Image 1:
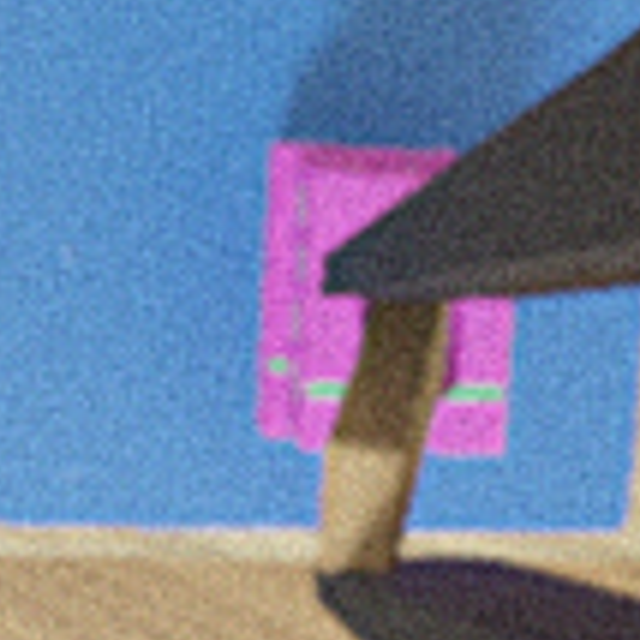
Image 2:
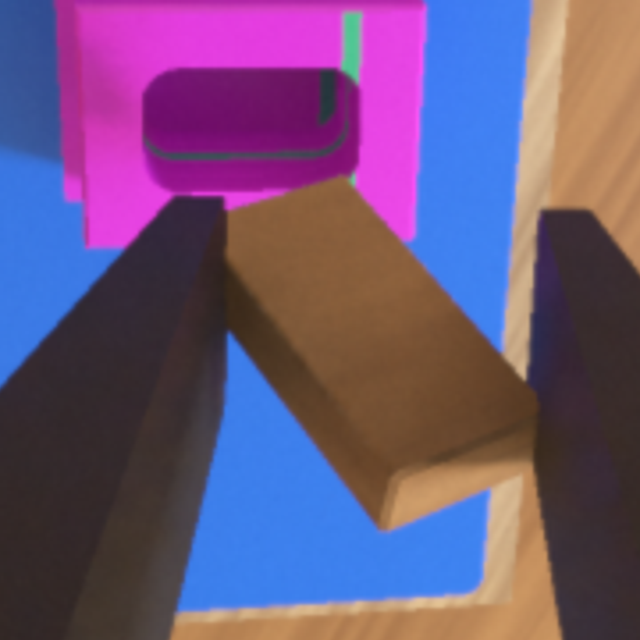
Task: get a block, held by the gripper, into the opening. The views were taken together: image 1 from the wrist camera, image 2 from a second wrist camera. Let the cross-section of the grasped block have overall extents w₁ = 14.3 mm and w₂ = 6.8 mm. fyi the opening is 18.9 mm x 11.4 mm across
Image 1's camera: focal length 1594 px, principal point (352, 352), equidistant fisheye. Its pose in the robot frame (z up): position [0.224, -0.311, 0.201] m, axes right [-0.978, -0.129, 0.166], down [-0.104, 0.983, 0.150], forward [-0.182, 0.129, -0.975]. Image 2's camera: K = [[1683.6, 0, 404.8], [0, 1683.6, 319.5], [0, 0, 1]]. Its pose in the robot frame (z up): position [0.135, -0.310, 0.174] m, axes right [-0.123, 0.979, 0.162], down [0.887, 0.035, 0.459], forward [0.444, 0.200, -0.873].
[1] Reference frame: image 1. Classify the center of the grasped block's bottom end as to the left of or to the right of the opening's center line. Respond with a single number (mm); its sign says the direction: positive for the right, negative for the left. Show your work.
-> Tip at (414, 329), opening at (412, 313)
Gap along the axis ≈ 13.8 mm
Pushed straight in, it lands at (387, 312)
Its miss has a component of 24.7 px to the left
Scale that way ≈ 9.27 px/mm
Offset = 24.7 / 9.27 = 2.7 mm
=> -2.7
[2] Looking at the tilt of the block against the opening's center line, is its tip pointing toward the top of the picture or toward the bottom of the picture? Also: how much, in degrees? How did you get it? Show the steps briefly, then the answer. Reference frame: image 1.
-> Tip at (414, 329)
20 mm back along its center line: (378, 452)
If it were straight, that would be at (461, 361)
The difference has a component of 94.8 px toward the bottom of the picture
At about 11.43 px/mm, that's 94.8 / 11.43 = 8.3 mm
Its tail end leans asin(8.3 / 20) = 25° that way, so its tip points toward the top of the picture
=> up, 25 degrees
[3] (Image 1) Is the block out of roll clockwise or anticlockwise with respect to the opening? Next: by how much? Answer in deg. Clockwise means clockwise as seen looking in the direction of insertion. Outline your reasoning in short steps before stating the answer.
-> Across its tip, its midline runs from (385, 325) to (443, 334)
Matched to the opening, that would run from (385, 325) to (443, 334)
So it's rolled about 0°
=> 0 degrees
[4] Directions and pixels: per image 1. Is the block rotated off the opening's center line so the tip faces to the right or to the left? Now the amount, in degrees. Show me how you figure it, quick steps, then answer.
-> Tip at (414, 329)
20 mm back along its center line: (378, 452)
If it were straight, that would be at (461, 361)
The difference has a component of 75.6 px to the left
At about 11.39 px/mm, that's 75.6 / 11.39 = 6.6 mm
Its tail end leans asin(6.6 / 20) = 19° that way, so its tip points to the right
=> right, 19 degrees
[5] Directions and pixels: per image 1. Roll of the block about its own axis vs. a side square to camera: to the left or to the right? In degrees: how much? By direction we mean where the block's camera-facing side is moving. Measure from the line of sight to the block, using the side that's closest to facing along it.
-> left, 9 degrees
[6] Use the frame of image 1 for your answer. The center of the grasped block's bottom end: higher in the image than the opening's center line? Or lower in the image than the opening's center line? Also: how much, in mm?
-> higher, 0.3 mm
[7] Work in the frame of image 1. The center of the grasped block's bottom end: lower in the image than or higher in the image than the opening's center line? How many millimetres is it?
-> higher, 0.3 mm
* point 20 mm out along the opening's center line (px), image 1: (455, 340)
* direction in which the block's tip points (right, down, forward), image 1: [0.19, -0.55, 0.82]
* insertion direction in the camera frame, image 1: [-0.17, -0.15, 0.97]
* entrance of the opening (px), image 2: (252, 130)
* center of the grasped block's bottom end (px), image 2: (265, 224)
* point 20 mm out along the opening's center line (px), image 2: (274, 225)
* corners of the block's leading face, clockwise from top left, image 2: (195, 219), (339, 176), (329, 228), (190, 272)
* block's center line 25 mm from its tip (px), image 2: (439, 437)
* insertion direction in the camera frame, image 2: [-0.16, -0.46, 0.87]
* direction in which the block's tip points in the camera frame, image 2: [-0.55, -0.65, 0.53]
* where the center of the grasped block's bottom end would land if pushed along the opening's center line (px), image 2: (251, 159)
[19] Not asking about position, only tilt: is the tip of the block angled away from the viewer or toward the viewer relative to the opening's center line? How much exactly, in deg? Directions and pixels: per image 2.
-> toward, 25 degrees
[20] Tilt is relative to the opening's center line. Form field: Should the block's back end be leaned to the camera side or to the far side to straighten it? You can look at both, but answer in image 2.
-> The back end should be leaned 25° to the camera side.
